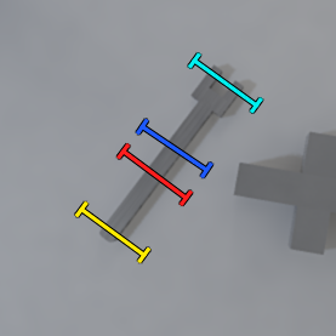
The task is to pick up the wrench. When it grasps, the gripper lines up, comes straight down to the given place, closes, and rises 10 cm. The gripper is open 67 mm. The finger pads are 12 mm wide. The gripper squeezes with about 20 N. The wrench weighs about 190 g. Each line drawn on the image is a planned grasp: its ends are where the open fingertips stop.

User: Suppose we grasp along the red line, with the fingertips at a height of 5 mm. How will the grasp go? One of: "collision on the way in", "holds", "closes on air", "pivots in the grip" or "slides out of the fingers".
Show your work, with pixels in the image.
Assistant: Open fingertips: (123, 151) and (186, 198)
Way in: clear.
The fingers overlap it by 3 mm from their tips.
Width at the pads: 13 mm
Once gripped, the pads press on it head-on.
Weight: about 190 g
Center of mass: (174, 148), 28 mm horizontally from the middle of where it's gripped
The pads can hold that.
Answer: holds
